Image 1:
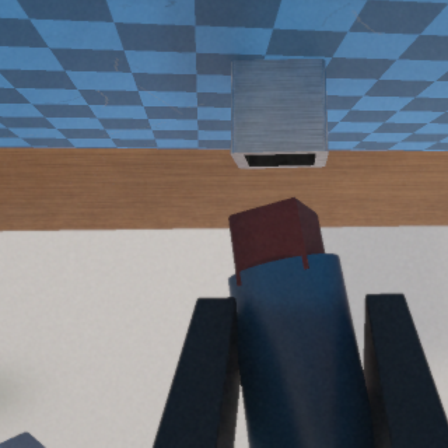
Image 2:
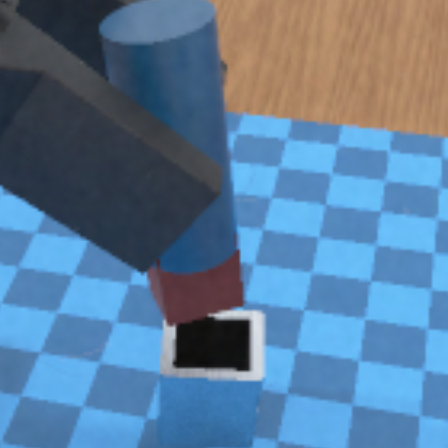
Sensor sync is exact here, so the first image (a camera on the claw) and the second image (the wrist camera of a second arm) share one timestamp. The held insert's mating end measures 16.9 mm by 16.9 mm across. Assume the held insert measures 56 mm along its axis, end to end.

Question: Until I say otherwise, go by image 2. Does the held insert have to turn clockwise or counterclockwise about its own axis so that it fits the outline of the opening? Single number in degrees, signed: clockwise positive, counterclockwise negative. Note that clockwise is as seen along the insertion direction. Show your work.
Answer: Across its tip, its midline runs from (160, 309) to (231, 289)
Matched to the opening, that would run from (159, 303) to (233, 294)
So it's rolled about 18° counterclockwise
=> 18
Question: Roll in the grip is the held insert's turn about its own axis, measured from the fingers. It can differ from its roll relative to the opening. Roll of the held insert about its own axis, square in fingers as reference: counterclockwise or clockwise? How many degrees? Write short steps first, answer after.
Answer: Across its tip, its midline runs from (160, 309) to (231, 289)
Square in the fingers, that would run from (159, 303) to (233, 295)
So it's rolled about 19° counterclockwise
=> Counterclockwise, 19°
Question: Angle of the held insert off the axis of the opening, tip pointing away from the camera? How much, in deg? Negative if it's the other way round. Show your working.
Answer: If it were straight, the held insert would be seen about 51° from end-on
It's seen about 60° from end-on
Its rear end leans 60 - 51 = 9° farther from the camera, so its tip points closer to the camera
=> -9
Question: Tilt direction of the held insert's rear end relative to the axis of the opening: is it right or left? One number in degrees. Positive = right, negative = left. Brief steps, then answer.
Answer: Tip at (196, 299)
50 mm back along its center line: (161, 54)
If it were straight, that would be at (213, 69)
The difference has a component of 54.7 px left
At about 5.64 px/mm, that's 54.7 / 5.64 = 9.7 mm
Its rear end leans asin(9.7 / 50) = 11° that way, so its tip points right
=> -11
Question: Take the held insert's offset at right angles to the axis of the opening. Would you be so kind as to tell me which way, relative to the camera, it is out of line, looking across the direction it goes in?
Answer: Toward the camera
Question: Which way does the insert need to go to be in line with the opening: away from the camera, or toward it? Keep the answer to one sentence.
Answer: It needs to go away from the camera.
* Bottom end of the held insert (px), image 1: (274, 213)
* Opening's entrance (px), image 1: (280, 160)
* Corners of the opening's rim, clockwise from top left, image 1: (243, 155), (315, 153), (314, 165), (249, 166)
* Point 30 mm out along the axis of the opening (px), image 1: (282, 282)
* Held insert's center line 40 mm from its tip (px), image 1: (304, 392)
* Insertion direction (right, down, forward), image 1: [-0.02, -0.97, 0.25]
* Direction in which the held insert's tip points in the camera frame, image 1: [-0.18, -0.89, 0.43]
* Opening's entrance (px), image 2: (212, 342)
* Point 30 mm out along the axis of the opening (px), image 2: (224, 231)
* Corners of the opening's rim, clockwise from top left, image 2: (177, 315), (251, 319), (250, 371), (173, 367)
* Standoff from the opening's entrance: 13.7 mm
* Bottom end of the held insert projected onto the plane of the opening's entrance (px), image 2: (192, 346)
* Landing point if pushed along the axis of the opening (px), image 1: (273, 157)
